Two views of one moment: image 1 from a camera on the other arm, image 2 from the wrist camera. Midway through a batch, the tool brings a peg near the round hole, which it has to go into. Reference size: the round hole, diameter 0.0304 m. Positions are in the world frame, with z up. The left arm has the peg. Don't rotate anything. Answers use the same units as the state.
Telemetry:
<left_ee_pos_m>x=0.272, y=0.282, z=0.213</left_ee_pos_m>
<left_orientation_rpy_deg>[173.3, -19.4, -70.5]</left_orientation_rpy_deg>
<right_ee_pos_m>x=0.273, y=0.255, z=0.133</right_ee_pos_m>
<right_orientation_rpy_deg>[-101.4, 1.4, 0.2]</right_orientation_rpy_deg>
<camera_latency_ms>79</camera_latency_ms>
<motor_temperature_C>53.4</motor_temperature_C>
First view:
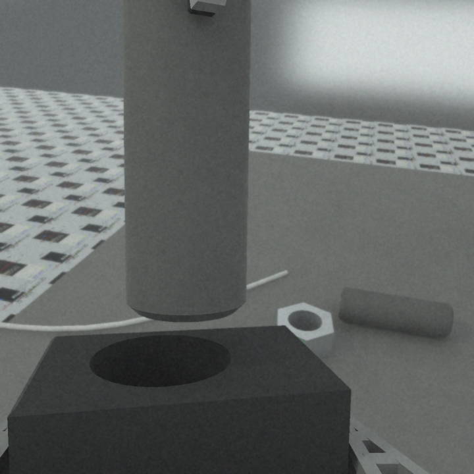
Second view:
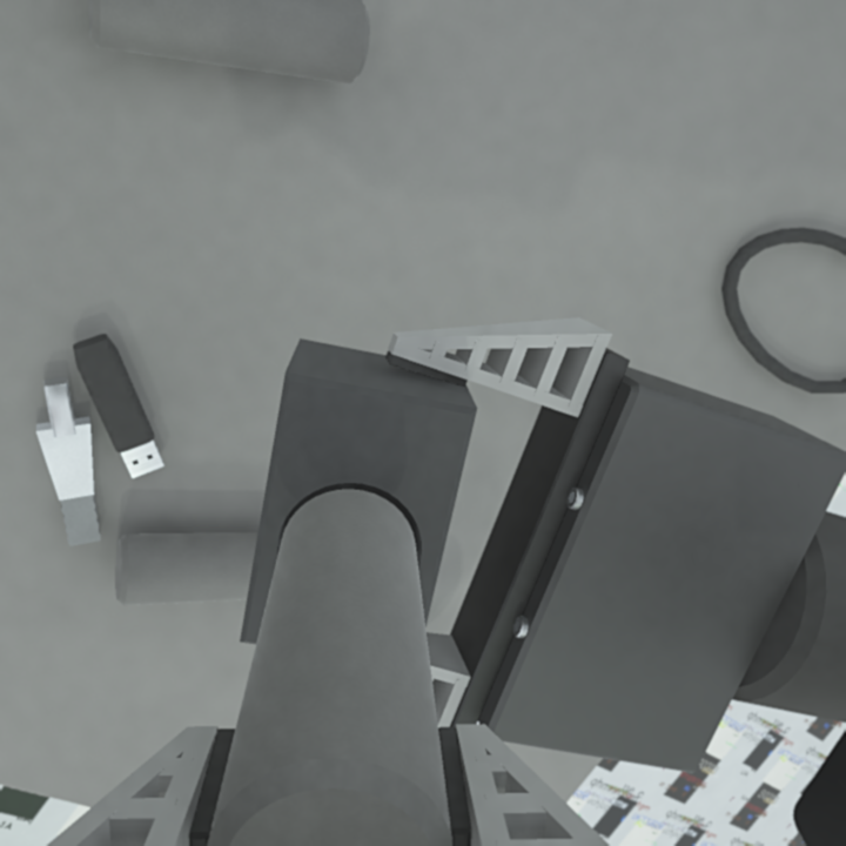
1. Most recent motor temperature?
53.4 C
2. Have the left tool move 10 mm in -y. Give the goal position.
x=0.272, y=0.272, z=0.213
